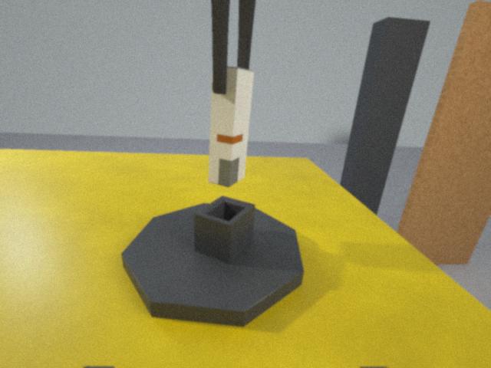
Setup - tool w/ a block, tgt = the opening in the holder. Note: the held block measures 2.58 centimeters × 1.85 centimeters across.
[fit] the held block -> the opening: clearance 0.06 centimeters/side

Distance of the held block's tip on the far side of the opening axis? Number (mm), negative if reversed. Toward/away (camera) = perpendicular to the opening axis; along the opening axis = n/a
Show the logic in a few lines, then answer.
Leading end at (226, 180), opening at (226, 208)
Gap along the axis ≈ 16.2 mm
Pushed straight in, it lands at (226, 198)
Its miss has a component of 9.9 px to the far side
Scale that way ≈ 0.55 px/mm
Offset = 9.9 / 0.55 = 18.0 mm
=> 18.0
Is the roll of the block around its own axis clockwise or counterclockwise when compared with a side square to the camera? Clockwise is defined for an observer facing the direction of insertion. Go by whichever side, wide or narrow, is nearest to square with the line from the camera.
Clockwise
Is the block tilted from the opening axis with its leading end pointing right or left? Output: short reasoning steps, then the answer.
Leading end at (226, 180)
50 mm back along its center line: (231, 116)
If it were straight, that would be at (228, 116)
The difference has a component of 2.3 px right
At about 1.37 px/mm, that's 2.3 / 1.37 = 1.7 mm
Its top leans asin(1.7 / 50) = 2° that way, so its leading end points left
=> Left
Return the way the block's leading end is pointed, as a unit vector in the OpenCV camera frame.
[-0.09, 0.93, 0.37]
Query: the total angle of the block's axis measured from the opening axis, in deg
2°
